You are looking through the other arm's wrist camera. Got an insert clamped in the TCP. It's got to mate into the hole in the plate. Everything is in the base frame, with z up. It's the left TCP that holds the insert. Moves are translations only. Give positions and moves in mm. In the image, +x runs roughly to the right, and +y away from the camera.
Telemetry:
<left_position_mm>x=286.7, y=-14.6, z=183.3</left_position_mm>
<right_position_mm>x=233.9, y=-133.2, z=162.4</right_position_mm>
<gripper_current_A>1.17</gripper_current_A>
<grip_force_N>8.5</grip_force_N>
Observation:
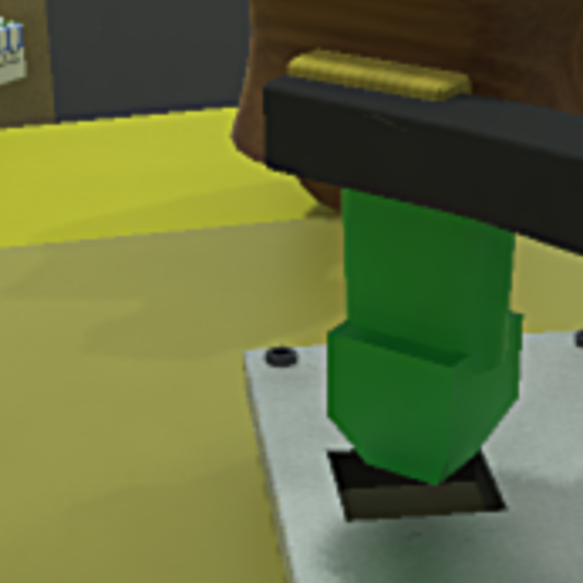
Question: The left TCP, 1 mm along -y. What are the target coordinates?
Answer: x=286.7, y=-15.6, z=183.3
